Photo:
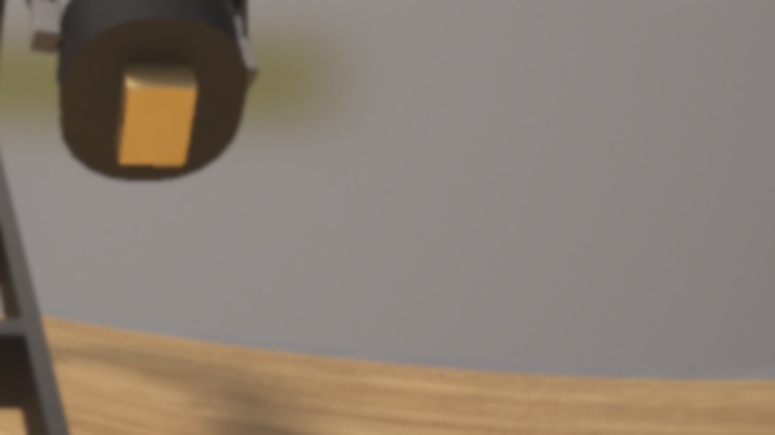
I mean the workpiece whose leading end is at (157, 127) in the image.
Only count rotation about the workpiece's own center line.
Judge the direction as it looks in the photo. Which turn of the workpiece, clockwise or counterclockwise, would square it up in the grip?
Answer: Clockwise
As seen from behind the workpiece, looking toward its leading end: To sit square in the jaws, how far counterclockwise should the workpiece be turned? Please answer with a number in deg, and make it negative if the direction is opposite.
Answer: +12
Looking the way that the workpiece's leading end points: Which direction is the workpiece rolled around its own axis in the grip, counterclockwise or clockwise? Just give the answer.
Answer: Clockwise
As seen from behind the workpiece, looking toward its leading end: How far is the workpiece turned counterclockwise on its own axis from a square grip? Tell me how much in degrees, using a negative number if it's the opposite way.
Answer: -12
